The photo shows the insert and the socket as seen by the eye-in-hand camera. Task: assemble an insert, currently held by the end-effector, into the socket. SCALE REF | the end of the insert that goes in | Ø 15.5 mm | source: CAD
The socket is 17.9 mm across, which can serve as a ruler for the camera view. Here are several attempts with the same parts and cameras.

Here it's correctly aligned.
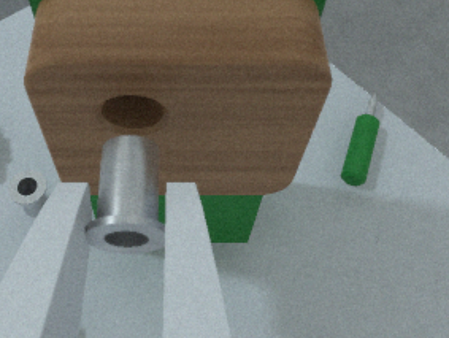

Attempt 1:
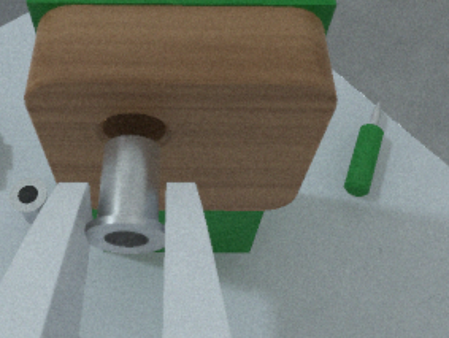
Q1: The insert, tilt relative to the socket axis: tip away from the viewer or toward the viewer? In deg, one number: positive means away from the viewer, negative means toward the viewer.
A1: 0
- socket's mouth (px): x=134, y=134

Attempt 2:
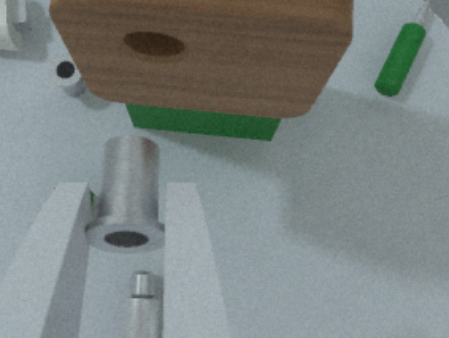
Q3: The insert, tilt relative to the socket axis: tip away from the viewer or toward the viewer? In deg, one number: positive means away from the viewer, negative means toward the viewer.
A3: 16
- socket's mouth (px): x=153, y=48

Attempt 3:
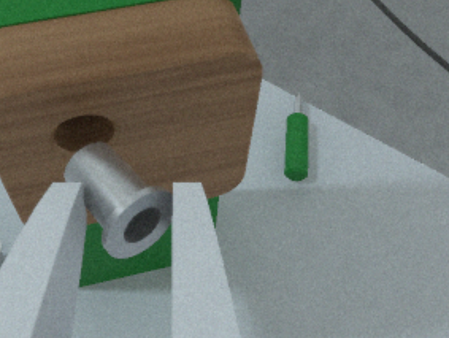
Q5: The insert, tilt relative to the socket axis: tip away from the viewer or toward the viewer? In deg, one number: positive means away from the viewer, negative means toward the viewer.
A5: 10
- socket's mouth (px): x=85, y=138

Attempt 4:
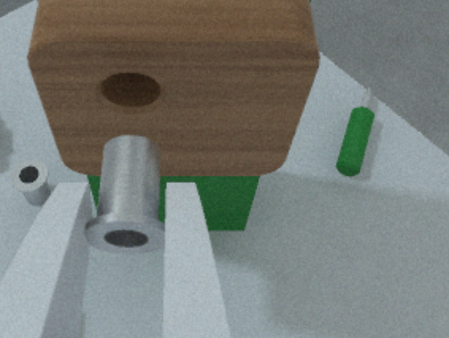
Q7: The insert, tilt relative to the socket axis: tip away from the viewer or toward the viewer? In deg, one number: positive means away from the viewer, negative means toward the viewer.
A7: 1
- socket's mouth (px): x=130, y=94

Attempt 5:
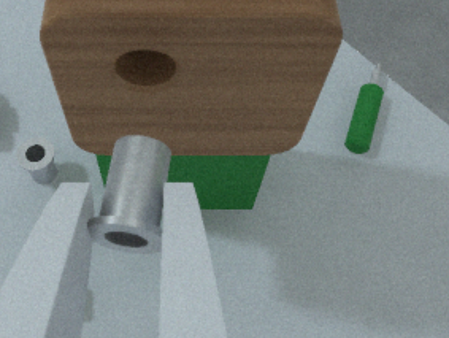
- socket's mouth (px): x=145, y=72

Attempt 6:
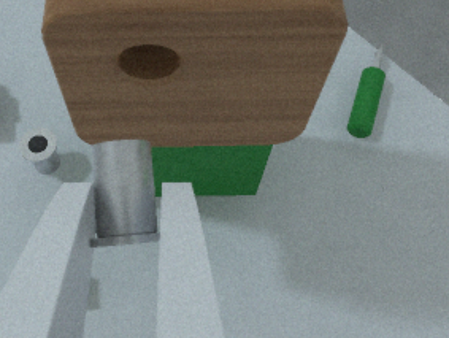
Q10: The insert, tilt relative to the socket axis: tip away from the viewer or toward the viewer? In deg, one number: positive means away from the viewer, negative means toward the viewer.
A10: -17
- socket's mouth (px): x=148, y=66

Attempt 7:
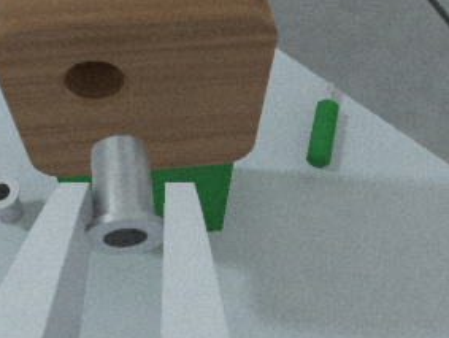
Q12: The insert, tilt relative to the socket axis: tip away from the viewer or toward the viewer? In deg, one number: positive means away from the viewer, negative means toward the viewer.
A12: 0
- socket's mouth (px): x=94, y=84
